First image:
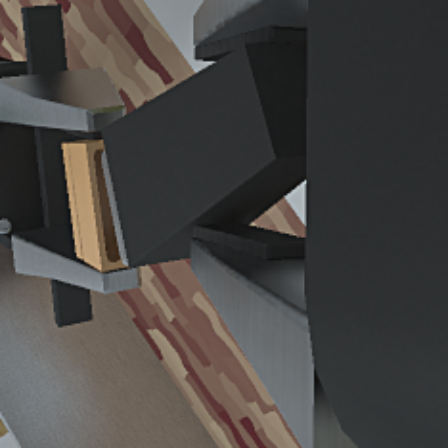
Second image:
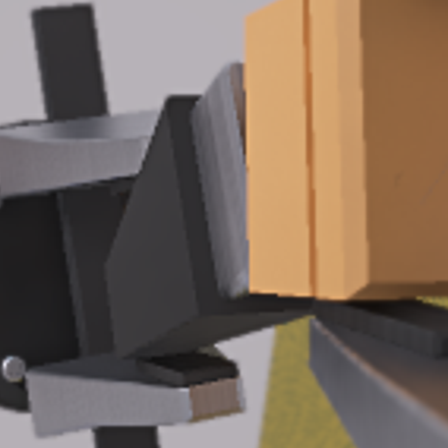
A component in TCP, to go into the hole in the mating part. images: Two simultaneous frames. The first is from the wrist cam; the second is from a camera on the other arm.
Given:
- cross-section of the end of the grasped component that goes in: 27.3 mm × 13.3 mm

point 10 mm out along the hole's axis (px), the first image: (142, 206)
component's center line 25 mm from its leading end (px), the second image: (224, 226)
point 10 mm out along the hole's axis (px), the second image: (279, 160)
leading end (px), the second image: (293, 157)
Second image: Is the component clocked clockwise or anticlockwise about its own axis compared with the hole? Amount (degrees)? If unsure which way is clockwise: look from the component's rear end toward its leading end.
2° clockwise
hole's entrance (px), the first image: (127, 202)
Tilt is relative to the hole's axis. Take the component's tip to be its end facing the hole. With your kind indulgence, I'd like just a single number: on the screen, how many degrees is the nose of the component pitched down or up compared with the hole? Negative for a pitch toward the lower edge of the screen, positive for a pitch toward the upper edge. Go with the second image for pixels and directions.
+18°
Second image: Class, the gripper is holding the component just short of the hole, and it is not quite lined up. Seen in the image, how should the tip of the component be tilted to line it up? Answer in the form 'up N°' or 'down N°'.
down 18°
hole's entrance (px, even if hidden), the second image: (315, 153)
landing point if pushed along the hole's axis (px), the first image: (127, 202)
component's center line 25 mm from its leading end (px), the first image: (175, 177)
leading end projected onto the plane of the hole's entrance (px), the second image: (315, 153)
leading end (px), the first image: (136, 205)
